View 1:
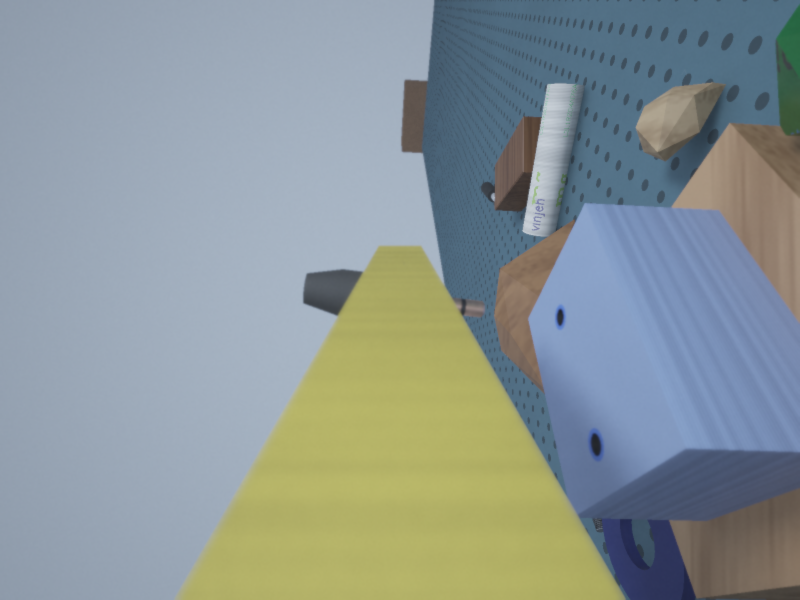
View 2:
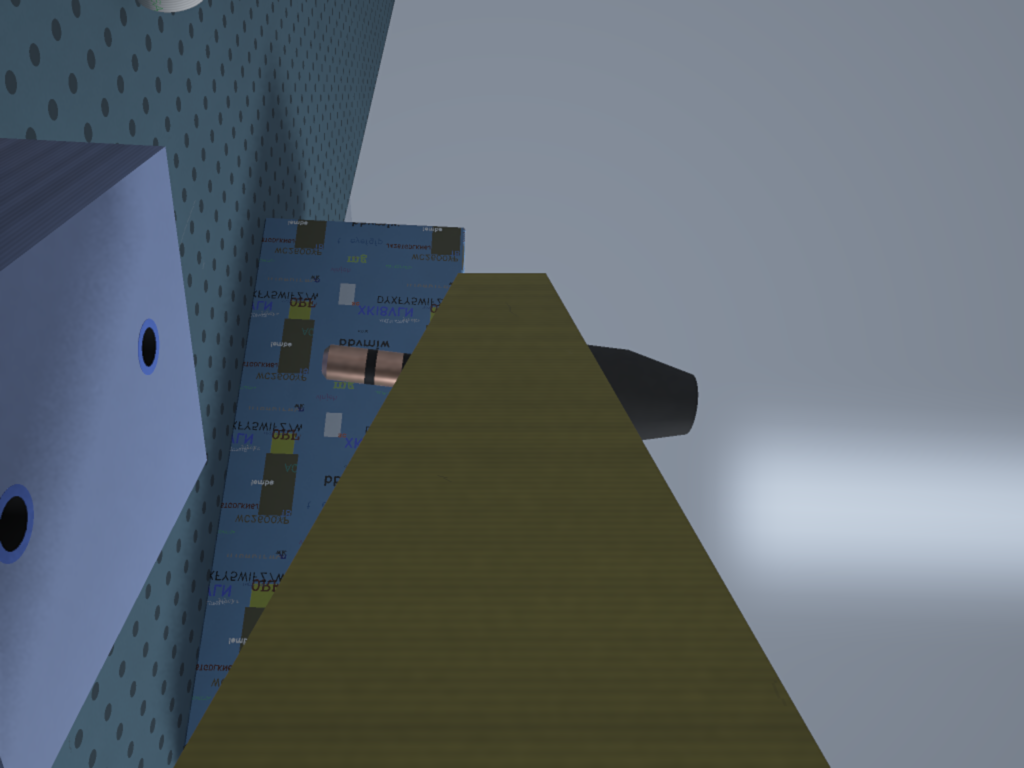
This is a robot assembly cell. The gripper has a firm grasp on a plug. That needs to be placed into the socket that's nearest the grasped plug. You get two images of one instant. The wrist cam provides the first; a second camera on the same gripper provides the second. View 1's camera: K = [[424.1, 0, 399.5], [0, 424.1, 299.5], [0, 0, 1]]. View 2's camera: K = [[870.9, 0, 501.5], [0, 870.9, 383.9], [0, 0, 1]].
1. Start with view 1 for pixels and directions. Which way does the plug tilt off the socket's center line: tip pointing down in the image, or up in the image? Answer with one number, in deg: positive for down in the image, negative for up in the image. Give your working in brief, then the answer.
Tip at [483, 309]
30 mm back along its center line: [341, 292]
If it were straight, that would be at [340, 303]
The difference has a component of 10.7 px up in the image
At about 4.84 px/mm, that's 10.7 / 4.84 = 2.2 mm
Its back end leans asin(2.2 / 30) = 4° that way, so its tip points down in the image
Final answer: 4
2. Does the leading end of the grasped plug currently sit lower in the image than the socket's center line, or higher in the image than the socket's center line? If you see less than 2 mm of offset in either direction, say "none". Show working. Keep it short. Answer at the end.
Tip at [483, 309], socket at [560, 317]
Gap along the axis ≈ 16.8 mm
Pushed straight in, it lands at [561, 312]
Its miss has a component of 4.5 px up in the image
Scale that way ≈ 4.69 px/mm
Offset = 4.5 / 4.69 = 1.0 mm
Final answer: none
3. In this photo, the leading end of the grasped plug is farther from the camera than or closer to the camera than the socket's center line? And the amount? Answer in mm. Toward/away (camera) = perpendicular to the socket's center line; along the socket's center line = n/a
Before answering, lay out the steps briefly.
View 1: tip at [483, 309], socket at [560, 317]
View 2: tip at [323, 361], socket at [148, 346]
Let g be the gap along the axis, d the offset away from view 1's camera, and s the offset downward in view 1
s ≈ -1.0 mm
In view 1 it looks 15.3 mm out along the axis: 0.92 g + 0.39 d = 15.3
In view 2 it looks 0.7 mm across the axis (down is positive): -0.98 d - 0.18 s = 0.7
Solving: g = 16.9 mm, d = -0.5 mm
Final answer: closer, 0.5 mm
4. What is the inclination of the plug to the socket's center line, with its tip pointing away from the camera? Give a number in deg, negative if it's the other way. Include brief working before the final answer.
Tip at [483, 309]
30 mm back along its center line: [341, 292]
If it were straight, that would be at [340, 303]
The difference has a component of 1.0 px closer to the camera
At about 0.51 px/mm, that's 1.0 / 0.51 = 2.0 mm
Its back end leans asin(2.0 / 30) = 4° that way, so its tip points farther from the camera
Final answer: 4
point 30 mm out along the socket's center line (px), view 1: [420, 311]
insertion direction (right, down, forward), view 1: [1.00, 0.04, 0.04]
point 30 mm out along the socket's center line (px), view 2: [457, 360]
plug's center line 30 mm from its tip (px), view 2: [619, 396]
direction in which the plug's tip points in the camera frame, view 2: [-0.99, -0.12, -0.10]
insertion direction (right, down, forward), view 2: [-1.00, -0.04, -0.04]
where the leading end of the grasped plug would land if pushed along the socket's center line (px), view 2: [151, 353]
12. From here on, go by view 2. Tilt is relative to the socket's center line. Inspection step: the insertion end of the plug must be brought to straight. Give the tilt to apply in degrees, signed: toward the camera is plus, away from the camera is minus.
-4°
